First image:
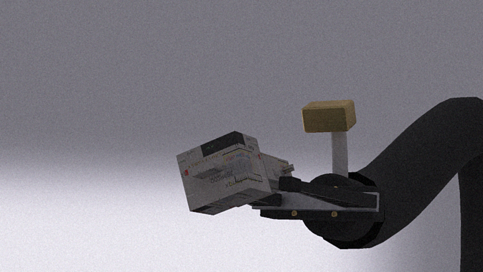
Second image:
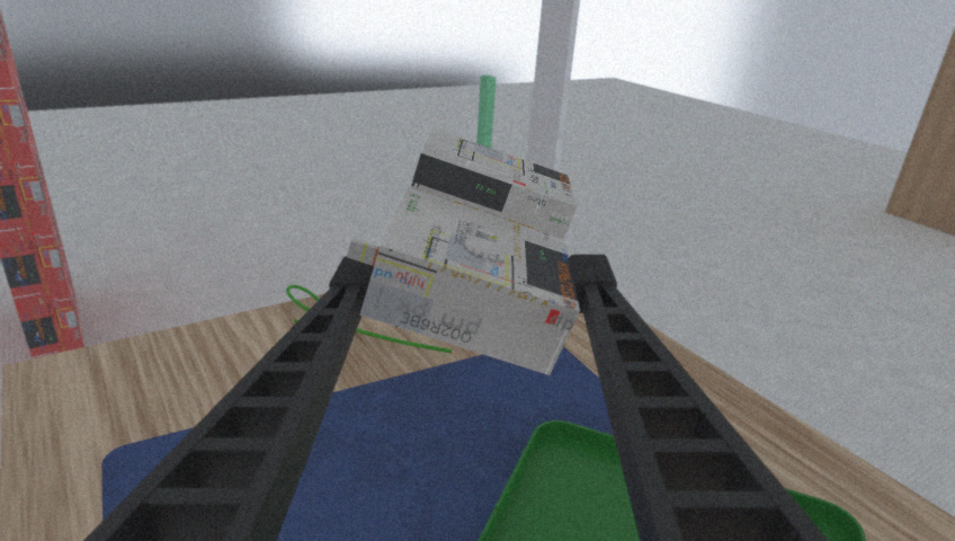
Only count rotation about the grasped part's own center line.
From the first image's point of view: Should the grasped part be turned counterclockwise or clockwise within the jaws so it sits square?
clockwise
